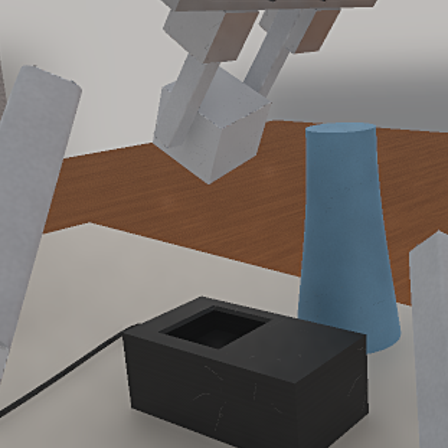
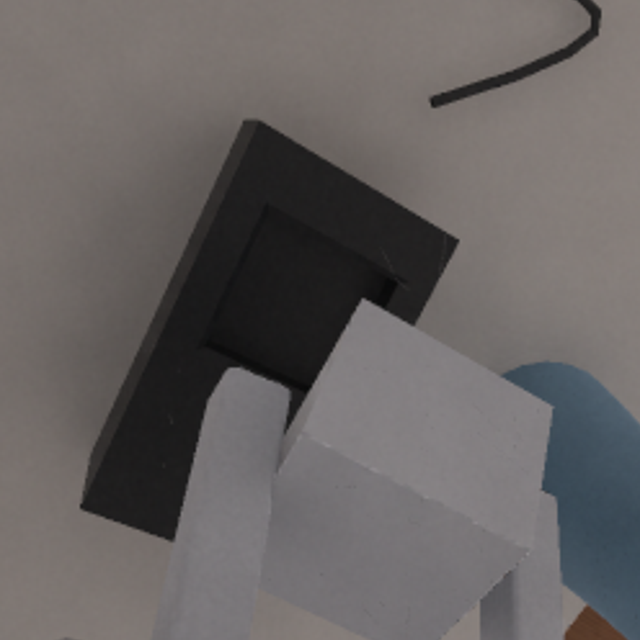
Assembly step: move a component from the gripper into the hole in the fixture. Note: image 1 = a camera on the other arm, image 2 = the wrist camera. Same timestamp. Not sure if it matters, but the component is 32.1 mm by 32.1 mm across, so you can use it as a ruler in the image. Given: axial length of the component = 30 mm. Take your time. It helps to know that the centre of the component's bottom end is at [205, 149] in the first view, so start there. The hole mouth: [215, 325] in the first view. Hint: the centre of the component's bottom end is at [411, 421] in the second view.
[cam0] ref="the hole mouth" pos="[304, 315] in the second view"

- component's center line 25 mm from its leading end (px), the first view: [215, 103]
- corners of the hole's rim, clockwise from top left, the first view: [162, 331], [213, 306], [268, 319], [218, 347]
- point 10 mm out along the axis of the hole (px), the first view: [214, 305]
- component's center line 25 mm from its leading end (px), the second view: [374, 535]
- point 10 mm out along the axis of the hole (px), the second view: [310, 324]
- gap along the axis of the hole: 80.8 mm
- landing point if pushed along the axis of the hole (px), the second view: [325, 318]
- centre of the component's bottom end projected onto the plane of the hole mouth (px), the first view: [220, 321]
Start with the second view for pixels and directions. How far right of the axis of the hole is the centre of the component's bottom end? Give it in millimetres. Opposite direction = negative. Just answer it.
4.9
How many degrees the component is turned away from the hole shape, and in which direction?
3° counterclockwise
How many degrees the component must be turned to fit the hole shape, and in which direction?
3° clockwise
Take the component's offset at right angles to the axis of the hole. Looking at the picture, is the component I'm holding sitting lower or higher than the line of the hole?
lower
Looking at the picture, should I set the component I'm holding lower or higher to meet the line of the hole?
higher
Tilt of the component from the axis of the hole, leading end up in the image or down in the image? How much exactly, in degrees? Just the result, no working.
up, 21°
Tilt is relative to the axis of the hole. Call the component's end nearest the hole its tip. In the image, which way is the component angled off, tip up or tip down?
Tip up
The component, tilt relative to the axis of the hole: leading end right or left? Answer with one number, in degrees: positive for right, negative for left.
26
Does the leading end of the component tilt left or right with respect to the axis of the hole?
right
